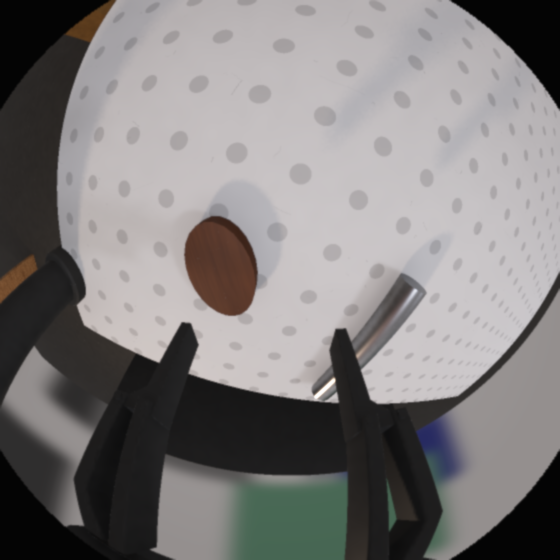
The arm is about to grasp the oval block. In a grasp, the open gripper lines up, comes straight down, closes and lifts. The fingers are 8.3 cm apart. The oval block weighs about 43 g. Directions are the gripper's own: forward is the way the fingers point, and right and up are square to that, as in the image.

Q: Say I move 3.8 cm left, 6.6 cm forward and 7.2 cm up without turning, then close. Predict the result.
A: The fingers miss it, and close on air.
